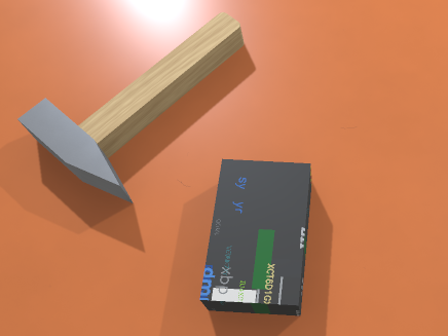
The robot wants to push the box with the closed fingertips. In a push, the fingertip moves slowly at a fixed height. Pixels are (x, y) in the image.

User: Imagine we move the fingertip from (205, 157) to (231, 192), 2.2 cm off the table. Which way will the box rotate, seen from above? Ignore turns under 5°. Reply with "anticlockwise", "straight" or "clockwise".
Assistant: clockwise
